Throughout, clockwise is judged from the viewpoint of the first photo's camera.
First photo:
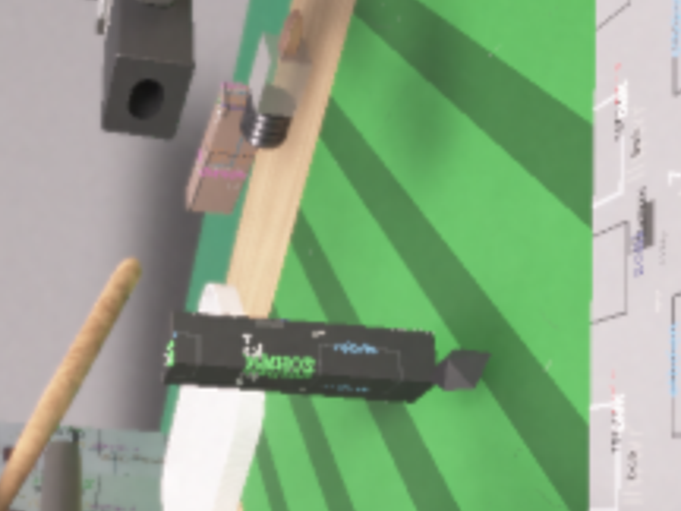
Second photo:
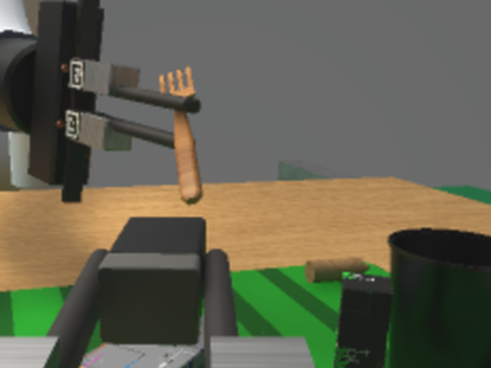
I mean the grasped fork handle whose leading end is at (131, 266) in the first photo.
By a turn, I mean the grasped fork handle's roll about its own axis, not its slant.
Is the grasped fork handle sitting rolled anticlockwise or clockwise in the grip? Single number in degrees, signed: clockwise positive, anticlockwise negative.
26.9
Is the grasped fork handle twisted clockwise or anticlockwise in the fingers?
Clockwise
